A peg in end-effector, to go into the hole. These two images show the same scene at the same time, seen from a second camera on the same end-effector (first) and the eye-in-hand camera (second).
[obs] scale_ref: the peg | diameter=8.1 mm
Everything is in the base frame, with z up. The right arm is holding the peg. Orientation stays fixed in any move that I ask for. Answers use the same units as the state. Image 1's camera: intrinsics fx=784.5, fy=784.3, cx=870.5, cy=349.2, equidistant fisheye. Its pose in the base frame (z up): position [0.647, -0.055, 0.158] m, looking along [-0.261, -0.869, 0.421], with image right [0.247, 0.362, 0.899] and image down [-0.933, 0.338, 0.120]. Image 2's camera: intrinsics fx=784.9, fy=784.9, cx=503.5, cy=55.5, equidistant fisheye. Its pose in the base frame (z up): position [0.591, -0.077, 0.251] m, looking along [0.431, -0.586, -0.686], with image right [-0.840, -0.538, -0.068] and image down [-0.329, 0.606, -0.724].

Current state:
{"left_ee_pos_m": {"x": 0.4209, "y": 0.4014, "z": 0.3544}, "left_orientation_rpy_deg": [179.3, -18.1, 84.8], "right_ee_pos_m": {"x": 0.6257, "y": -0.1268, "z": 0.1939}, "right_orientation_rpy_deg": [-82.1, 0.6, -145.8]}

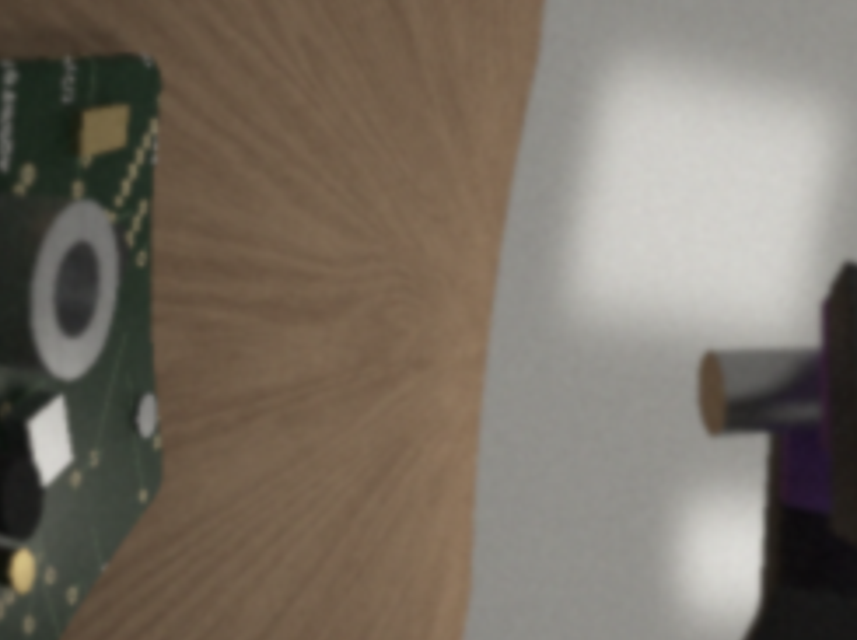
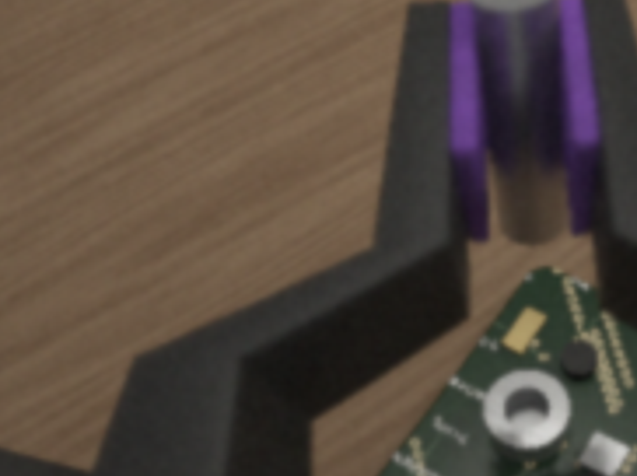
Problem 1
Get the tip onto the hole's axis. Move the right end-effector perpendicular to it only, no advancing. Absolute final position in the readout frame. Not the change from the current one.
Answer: {"x": 0.6284, "y": -0.1247, "z": 0.1939}
